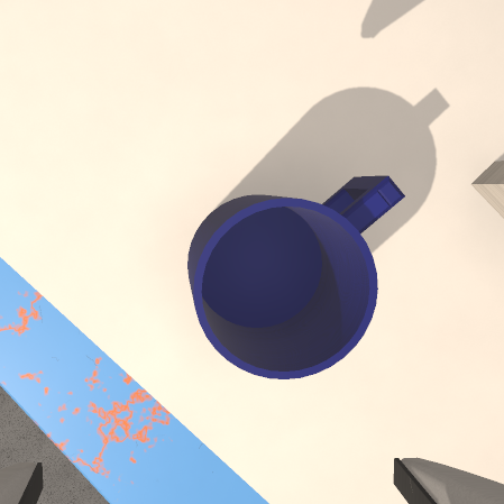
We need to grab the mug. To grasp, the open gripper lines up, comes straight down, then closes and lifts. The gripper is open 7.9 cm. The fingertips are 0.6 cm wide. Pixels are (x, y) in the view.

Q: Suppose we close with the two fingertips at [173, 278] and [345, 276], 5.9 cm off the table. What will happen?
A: A finger hits the mug on the way in.
